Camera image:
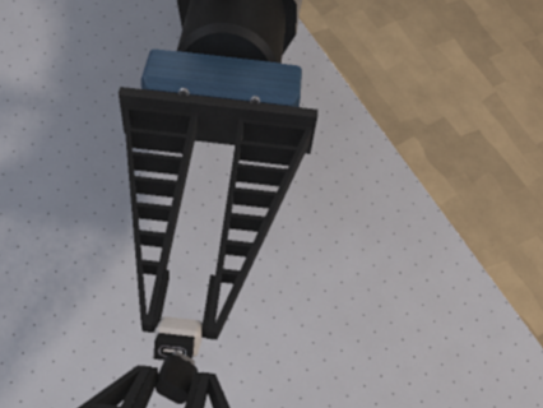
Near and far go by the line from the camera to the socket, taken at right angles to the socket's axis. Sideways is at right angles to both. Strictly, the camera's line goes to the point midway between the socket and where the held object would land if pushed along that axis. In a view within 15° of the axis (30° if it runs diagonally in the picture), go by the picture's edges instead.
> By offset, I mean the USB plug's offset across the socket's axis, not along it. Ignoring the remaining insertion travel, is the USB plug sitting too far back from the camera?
No.

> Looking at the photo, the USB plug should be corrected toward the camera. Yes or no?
No

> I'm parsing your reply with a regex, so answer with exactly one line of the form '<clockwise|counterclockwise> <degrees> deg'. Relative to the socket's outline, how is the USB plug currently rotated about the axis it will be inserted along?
clockwise 24.7 deg

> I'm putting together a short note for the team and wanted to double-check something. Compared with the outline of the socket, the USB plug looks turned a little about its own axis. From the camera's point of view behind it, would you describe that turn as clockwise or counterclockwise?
Clockwise

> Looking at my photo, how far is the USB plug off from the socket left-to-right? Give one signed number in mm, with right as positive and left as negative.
+4.4 mm

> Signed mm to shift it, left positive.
4.4 mm

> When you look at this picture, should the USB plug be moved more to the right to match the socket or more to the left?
left

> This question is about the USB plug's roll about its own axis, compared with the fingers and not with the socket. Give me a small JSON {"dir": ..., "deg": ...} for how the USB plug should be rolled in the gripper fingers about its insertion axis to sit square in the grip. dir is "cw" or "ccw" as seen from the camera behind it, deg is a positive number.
{"dir": "ccw", "deg": 24.7}

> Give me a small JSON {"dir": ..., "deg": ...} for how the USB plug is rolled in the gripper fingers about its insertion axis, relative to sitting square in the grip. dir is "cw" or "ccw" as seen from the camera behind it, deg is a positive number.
{"dir": "cw", "deg": 24.7}
